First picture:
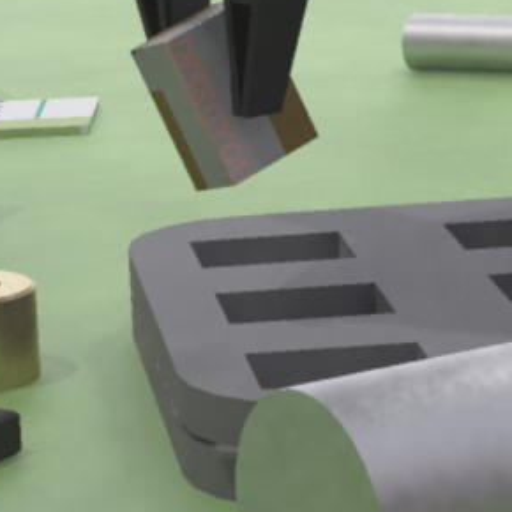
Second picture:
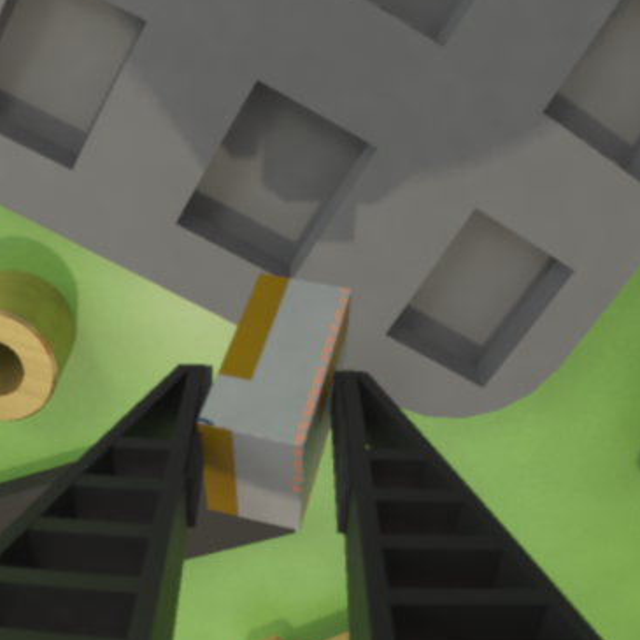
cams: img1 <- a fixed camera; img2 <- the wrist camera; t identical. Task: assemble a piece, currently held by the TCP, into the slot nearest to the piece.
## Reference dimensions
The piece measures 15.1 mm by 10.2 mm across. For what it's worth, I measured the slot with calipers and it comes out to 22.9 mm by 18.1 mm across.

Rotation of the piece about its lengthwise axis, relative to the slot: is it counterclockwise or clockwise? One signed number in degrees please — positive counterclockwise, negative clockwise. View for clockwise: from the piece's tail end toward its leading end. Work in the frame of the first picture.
27.5

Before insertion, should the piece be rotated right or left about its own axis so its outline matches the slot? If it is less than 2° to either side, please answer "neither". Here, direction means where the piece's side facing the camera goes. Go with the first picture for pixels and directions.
Left

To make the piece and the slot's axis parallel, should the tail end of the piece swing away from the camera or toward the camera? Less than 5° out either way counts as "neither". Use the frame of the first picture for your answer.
neither

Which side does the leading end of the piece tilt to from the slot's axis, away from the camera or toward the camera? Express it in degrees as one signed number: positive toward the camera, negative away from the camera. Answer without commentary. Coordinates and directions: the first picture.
1.1

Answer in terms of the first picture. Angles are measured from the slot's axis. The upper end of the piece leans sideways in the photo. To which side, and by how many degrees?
Left, 22.1°

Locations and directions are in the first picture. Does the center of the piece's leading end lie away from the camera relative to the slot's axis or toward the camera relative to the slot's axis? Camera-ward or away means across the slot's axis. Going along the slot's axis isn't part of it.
Toward

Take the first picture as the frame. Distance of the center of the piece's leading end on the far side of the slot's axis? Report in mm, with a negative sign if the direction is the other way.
-9.0

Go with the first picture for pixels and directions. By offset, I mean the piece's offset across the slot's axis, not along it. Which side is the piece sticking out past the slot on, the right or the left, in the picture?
left
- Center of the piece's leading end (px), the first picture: (257, 164)
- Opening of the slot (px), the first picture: (303, 303)
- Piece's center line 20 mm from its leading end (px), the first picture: (195, 32)
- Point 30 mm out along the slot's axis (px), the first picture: (294, 92)
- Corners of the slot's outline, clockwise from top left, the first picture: (214, 293), (374, 282), (396, 312), (229, 324)
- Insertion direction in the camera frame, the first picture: [0.08, 0.97, 0.21]
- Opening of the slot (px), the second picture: (274, 185)
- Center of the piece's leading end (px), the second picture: (304, 329)
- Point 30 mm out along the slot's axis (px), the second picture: (266, 280)
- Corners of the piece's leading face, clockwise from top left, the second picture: (259, 272), (351, 288), (344, 380), (262, 364)
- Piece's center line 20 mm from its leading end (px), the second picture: (255, 467)
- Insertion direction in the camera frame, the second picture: [0.02, -0.51, 0.86]
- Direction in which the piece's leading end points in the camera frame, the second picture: [0.26, -0.72, 0.64]
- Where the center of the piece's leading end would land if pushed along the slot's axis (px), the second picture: (303, 253)
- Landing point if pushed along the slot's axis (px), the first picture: (264, 320)

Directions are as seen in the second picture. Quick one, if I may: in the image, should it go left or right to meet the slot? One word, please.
left

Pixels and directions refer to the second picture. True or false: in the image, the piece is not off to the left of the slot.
True
